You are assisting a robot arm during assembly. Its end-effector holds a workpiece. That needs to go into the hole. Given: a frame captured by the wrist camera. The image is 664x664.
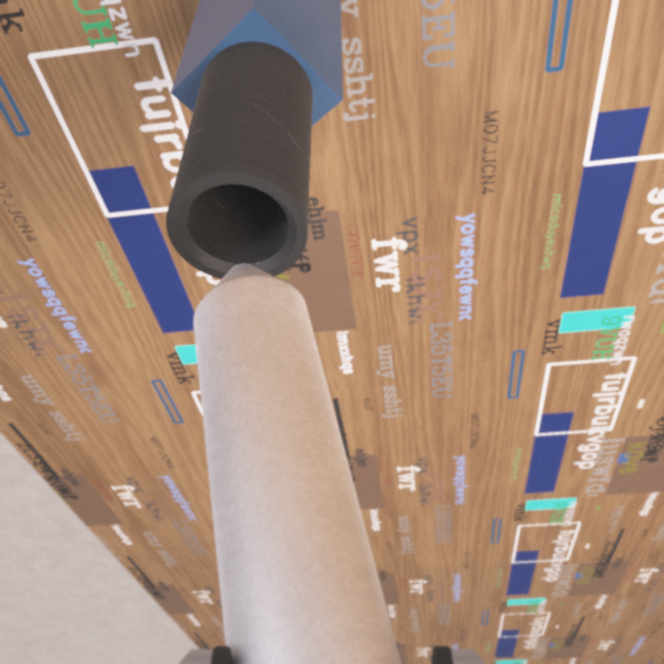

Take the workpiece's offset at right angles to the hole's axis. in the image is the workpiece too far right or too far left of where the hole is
too far right
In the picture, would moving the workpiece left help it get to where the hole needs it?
Yes
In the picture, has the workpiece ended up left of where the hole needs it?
No
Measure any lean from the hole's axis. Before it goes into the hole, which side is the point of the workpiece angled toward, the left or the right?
It's angled toward the left.
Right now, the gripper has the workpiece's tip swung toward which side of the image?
Left
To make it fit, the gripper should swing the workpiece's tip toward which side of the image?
Right
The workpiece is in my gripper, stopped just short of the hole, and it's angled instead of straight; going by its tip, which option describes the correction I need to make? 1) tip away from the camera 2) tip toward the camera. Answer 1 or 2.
2
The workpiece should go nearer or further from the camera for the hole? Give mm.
Further, 5.3 mm.
